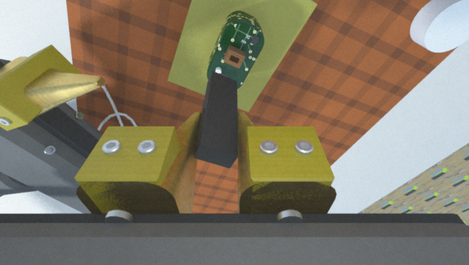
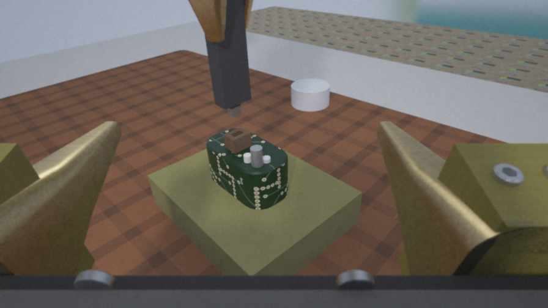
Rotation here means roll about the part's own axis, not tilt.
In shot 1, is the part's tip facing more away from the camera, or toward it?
Away
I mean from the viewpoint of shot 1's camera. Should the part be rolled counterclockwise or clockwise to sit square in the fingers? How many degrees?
Counterclockwise, 25°
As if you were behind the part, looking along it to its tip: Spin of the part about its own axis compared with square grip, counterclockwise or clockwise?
Clockwise
